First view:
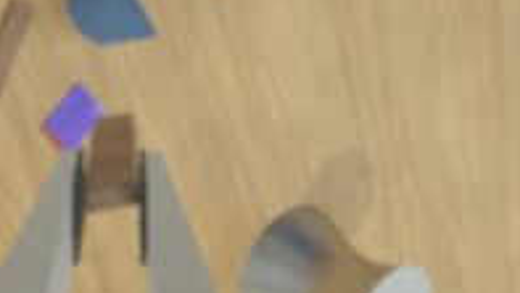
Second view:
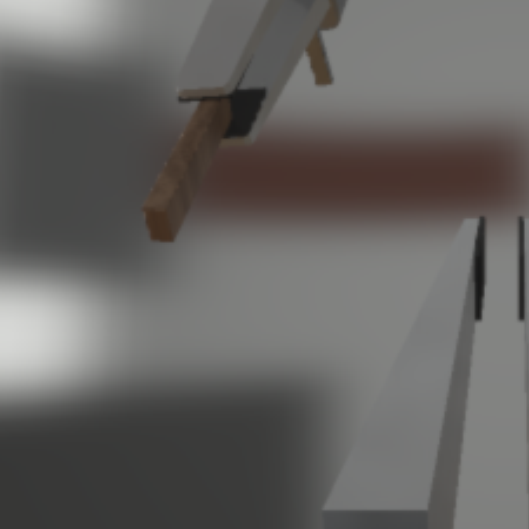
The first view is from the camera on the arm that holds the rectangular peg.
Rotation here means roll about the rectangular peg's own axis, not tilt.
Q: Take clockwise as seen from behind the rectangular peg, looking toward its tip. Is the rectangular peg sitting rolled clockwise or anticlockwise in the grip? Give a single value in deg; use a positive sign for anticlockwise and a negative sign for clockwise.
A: 12.1
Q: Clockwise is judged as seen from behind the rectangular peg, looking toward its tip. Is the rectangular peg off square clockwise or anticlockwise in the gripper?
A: anticlockwise
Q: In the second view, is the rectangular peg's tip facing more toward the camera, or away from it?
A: toward
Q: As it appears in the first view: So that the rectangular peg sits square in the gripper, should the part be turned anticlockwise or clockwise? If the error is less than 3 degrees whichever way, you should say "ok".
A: clockwise
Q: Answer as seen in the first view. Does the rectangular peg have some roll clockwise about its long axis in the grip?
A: no
